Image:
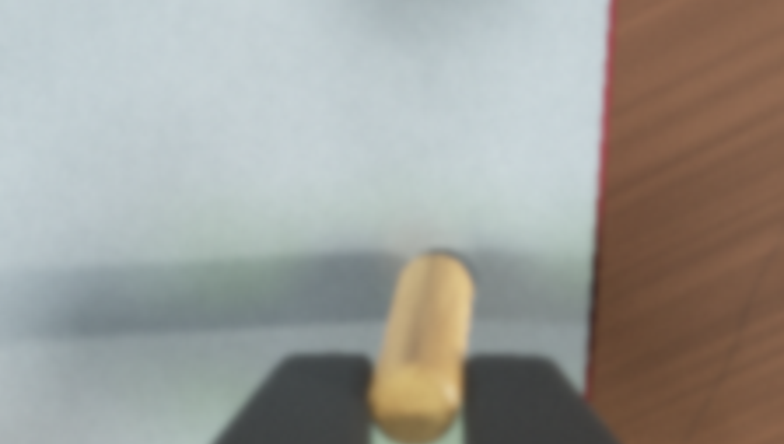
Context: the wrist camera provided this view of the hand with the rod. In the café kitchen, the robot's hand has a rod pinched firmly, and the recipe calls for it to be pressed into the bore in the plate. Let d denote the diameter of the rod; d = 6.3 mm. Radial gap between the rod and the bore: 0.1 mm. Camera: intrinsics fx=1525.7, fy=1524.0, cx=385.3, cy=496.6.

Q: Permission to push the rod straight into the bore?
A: No. Swing the rod's back end 3° right and 5° toward the top of the picture, pivoting on its tip. Move the rod 0.6 mm right. Then slide it straight in.
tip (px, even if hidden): (434, 288)
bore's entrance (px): (441, 284)
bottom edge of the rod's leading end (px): (434, 316)
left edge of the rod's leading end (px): (404, 287)
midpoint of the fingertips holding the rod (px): (417, 376)
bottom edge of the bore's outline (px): (440, 320)
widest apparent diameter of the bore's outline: 74 px
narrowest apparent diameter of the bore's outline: 73 px
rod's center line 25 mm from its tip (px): (416, 389)
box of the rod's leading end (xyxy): [405, 259, 464, 316]
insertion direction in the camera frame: [0.02, -0.34, 0.94]
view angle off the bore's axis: 12°
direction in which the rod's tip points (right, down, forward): [0.08, -0.42, 0.91]
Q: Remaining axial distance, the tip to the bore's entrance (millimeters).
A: Can't tell exactly when looking along the axis: about 0 to 7 mm. A look from the side would help.
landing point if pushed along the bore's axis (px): (434, 284)
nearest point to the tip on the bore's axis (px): (441, 288)
